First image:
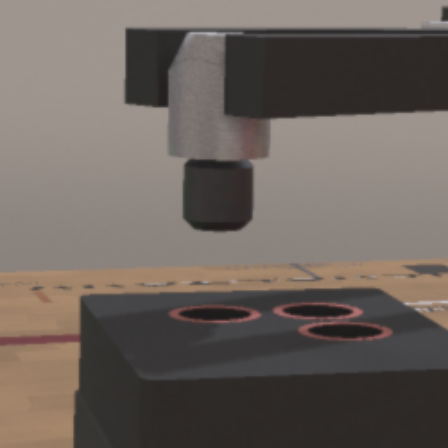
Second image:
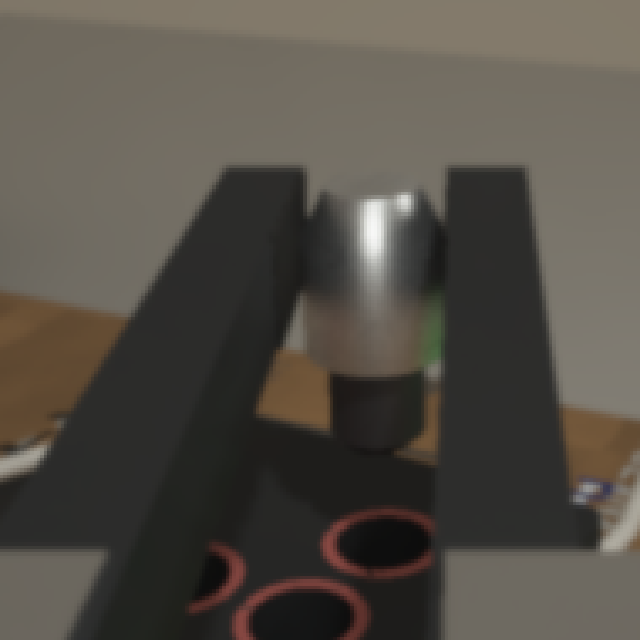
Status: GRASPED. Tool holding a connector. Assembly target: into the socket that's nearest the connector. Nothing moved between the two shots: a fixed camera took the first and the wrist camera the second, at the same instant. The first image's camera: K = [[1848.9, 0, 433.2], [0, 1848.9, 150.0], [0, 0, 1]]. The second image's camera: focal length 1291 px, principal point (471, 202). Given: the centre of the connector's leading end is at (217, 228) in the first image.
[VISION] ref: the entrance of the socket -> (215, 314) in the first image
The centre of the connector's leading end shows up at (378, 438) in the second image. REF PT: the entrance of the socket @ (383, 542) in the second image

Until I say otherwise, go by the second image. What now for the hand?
It's lined up and straight, so guide it straight in.
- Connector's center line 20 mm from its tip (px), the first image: (219, 123)
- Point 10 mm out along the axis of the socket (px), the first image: (216, 262)
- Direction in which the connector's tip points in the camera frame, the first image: [-0.03, 1.00, 0.09]
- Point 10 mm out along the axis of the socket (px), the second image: (382, 480)
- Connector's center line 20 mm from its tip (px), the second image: (375, 305)
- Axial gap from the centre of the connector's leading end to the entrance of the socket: 17 mm
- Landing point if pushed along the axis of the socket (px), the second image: (381, 542)
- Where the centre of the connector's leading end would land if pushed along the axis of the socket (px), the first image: (216, 314)
